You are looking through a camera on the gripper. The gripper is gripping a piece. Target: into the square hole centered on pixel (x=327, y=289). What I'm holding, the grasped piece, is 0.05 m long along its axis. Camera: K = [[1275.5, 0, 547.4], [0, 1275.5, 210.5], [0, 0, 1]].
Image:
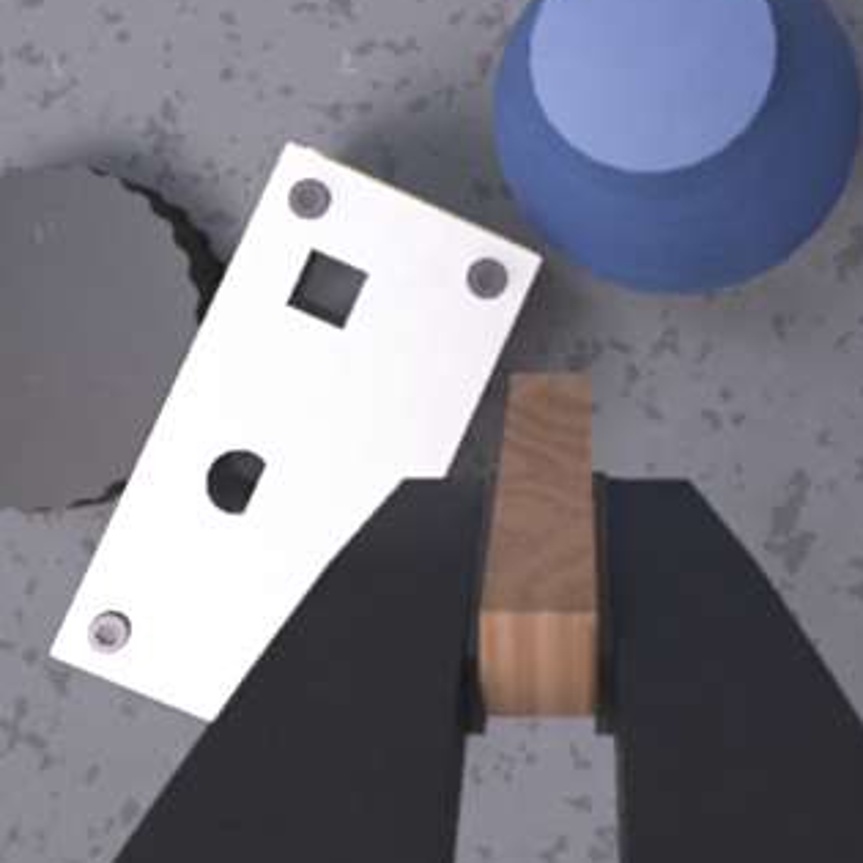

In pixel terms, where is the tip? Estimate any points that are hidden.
(549, 407)
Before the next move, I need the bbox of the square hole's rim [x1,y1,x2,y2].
[283, 246, 370, 331]
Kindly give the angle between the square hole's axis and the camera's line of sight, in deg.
5.0°
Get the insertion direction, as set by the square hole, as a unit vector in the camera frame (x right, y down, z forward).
[-0.10, 0.02, 1.00]
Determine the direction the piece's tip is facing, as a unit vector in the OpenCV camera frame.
[0.02, -0.22, 0.98]
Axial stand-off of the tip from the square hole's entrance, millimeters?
Unclear when looking along the axis: roughly 25 to 43 mm. A side view would settle it.
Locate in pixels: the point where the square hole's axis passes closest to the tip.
(307, 300)
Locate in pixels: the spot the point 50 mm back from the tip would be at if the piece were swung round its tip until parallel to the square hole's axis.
(619, 504)
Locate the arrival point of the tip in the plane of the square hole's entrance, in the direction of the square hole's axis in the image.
(529, 378)
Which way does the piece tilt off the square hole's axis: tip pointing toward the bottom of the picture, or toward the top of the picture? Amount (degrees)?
Up, 13.5°
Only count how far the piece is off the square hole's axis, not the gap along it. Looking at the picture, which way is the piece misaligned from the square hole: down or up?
Down
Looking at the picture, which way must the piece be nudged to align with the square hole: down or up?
Up
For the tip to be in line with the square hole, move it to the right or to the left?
Left
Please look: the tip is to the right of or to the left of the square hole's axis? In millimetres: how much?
Right, 26.2 mm
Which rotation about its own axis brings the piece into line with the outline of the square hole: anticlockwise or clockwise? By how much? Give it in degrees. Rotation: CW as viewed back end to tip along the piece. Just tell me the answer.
Clockwise, 25.0°
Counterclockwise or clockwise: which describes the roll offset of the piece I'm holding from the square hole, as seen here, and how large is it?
Counterclockwise, 25.0°.
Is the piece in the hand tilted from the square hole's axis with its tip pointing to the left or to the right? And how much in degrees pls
Right, 6.3°
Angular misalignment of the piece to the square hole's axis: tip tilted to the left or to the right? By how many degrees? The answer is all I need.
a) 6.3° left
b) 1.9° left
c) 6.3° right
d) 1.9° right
c
